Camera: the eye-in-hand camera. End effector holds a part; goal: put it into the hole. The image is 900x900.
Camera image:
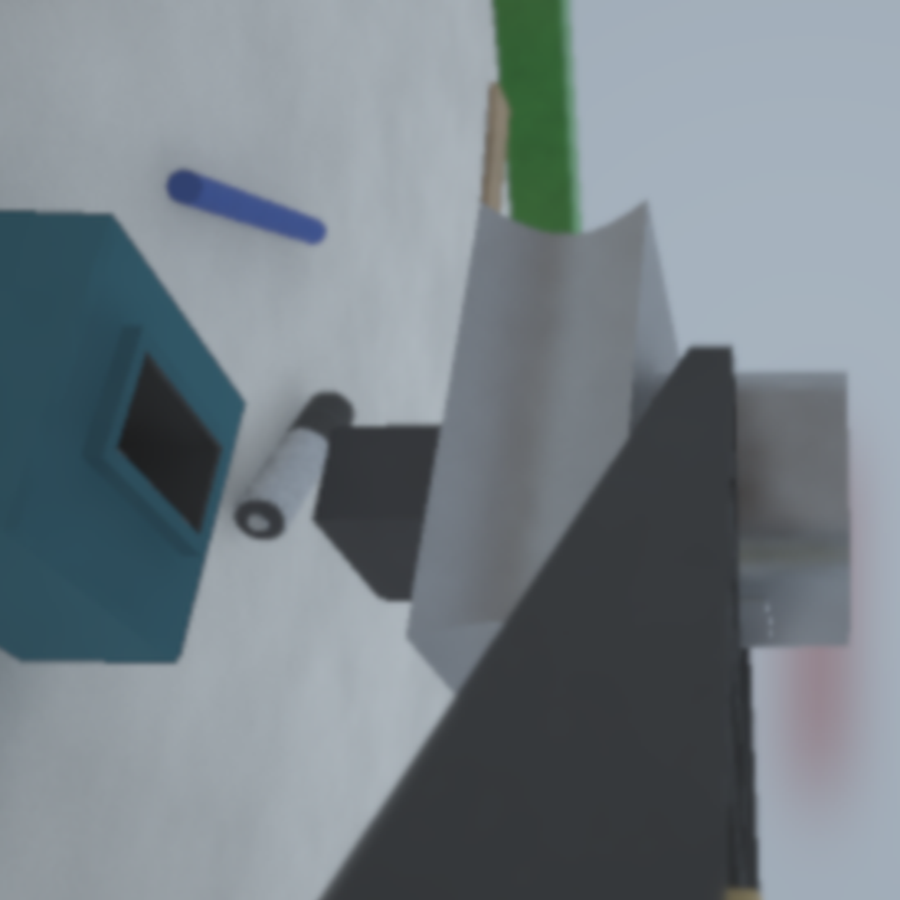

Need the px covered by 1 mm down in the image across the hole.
7.7

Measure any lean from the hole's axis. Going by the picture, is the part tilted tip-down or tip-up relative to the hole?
tip-down

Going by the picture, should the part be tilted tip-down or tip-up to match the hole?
tip-up

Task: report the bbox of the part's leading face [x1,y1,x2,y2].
[310, 430, 392, 598]

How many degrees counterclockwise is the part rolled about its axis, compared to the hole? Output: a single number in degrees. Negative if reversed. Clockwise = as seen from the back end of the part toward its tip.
-2

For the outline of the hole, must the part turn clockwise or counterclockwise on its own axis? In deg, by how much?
Counterclockwise, 2°

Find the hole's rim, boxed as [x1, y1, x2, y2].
[118, 354, 221, 531]

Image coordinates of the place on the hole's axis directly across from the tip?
[370, 452]

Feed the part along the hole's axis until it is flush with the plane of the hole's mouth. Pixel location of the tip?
[152, 513]

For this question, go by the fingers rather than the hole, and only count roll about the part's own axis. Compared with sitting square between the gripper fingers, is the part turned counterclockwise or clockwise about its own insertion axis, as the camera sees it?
Counterclockwise

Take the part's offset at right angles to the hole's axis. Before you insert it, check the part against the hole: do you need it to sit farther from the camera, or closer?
Farther

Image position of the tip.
[355, 518]

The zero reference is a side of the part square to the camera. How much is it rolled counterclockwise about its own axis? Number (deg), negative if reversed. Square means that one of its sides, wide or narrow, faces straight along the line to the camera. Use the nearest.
-26

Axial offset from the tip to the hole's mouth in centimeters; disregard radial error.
2.5 cm

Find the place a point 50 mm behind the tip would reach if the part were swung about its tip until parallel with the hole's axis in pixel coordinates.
[750, 527]

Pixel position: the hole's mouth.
[174, 447]

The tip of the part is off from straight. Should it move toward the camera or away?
toward

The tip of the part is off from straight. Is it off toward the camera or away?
away
